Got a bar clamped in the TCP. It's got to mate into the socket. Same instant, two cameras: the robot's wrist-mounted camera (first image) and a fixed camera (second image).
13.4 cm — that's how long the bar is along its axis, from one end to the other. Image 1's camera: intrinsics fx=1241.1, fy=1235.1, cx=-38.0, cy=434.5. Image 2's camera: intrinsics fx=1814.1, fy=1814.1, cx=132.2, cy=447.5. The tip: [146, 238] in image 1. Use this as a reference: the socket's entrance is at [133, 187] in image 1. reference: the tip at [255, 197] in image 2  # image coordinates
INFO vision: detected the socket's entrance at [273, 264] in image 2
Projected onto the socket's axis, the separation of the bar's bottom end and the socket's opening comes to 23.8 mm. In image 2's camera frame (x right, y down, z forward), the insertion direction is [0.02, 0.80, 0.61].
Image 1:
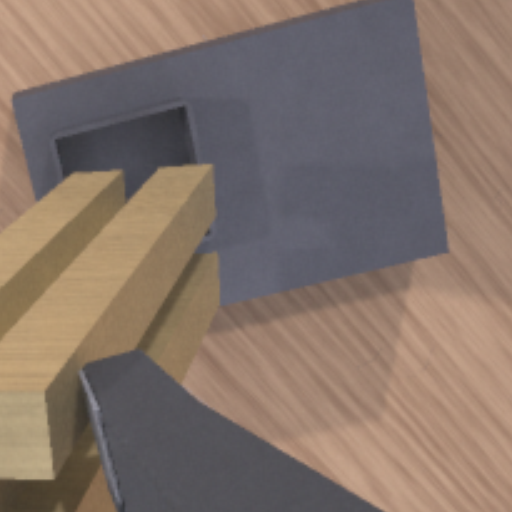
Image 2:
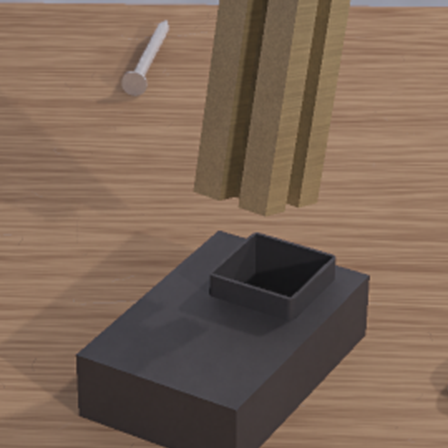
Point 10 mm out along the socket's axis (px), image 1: [136, 193]
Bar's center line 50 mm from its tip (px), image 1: [94, 305]
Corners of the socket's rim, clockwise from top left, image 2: [212, 273], [256, 233], [333, 256], [291, 297]
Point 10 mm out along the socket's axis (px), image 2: [273, 239]
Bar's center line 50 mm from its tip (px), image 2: [277, 49]
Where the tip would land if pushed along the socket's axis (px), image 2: [254, 258]
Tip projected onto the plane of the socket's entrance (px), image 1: [139, 219]
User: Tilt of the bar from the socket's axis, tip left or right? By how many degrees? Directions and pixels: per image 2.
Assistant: Left, 7 deg
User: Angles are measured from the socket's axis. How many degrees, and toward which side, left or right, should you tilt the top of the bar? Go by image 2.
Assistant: 7 degrees, left
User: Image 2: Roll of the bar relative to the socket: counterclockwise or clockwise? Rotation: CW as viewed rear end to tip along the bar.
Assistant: Clockwise
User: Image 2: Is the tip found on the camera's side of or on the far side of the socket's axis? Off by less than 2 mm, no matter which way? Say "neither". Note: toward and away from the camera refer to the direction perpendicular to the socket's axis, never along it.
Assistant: Far side
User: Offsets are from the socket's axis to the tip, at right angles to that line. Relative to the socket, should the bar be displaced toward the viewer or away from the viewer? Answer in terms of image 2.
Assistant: Toward the viewer
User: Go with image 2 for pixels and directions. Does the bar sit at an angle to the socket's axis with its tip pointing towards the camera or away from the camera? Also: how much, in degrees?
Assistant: Towards, 14 deg
